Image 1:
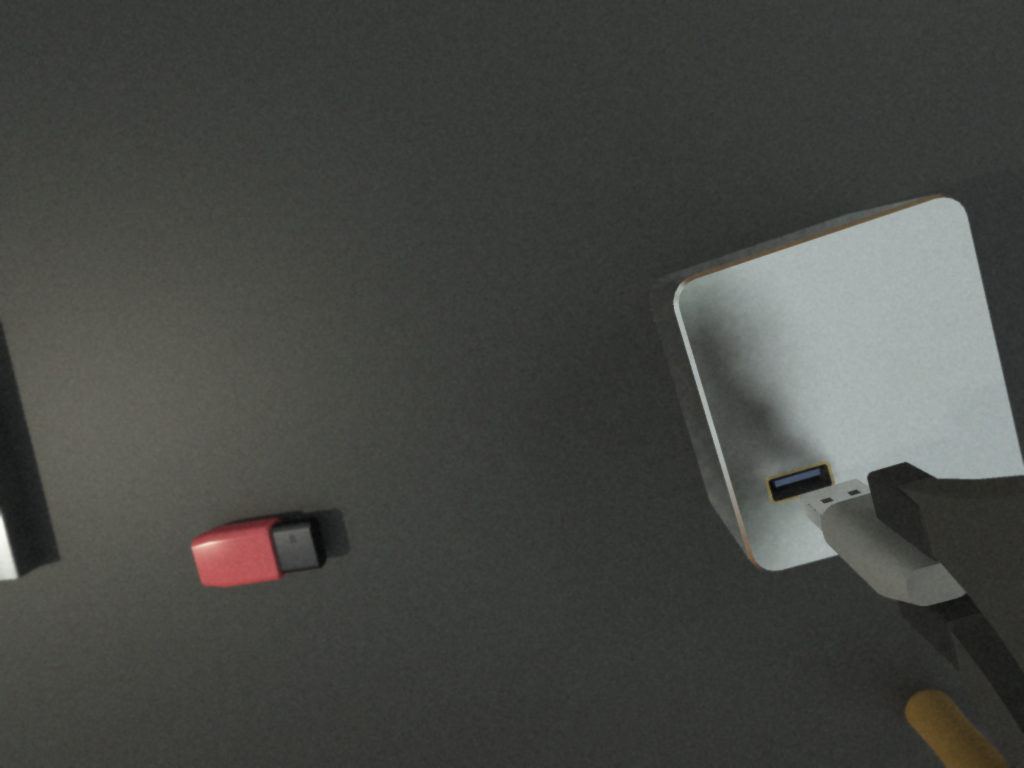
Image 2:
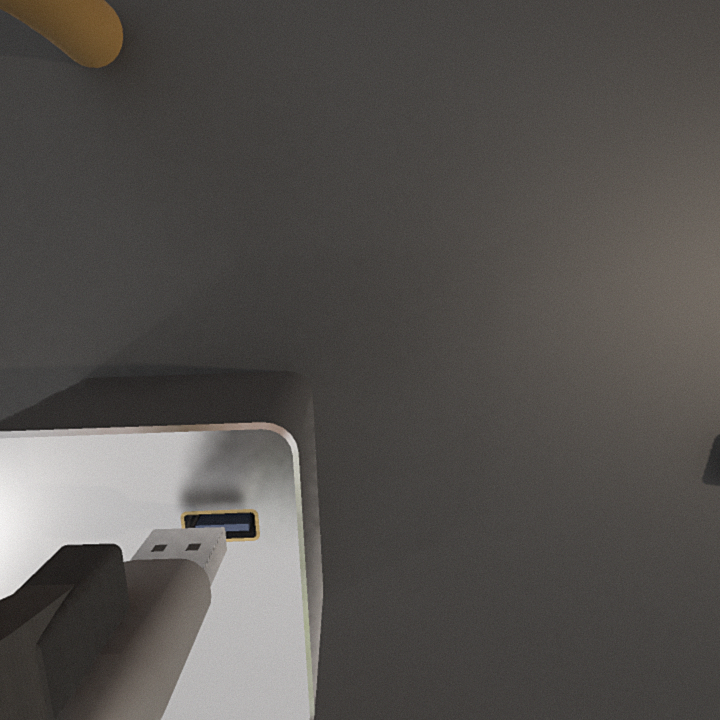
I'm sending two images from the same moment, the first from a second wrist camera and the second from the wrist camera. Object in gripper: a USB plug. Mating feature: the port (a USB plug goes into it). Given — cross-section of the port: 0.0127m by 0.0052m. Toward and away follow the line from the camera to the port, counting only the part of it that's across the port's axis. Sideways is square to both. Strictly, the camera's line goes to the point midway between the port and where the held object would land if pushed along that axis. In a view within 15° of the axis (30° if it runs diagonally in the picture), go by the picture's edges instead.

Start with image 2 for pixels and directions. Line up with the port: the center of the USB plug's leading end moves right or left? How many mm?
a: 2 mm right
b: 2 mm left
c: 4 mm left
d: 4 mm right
d
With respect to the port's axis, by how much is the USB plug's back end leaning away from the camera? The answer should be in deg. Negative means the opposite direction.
-1
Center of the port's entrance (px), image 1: (800, 482)
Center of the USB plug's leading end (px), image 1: (829, 496)
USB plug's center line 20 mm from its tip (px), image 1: (883, 538)
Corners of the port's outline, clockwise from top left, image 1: (767, 480), (826, 463), (832, 485), (773, 502)
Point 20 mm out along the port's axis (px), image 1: (842, 518)
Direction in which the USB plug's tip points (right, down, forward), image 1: [0.05, -0.19, 0.98]
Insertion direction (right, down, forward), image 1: [0.07, -0.17, 0.98]
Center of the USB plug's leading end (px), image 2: (190, 539)
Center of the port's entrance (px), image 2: (220, 526)
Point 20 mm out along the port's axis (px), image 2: (183, 607)
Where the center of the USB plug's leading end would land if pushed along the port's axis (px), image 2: (201, 518)
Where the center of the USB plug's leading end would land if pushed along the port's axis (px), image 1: (816, 485)
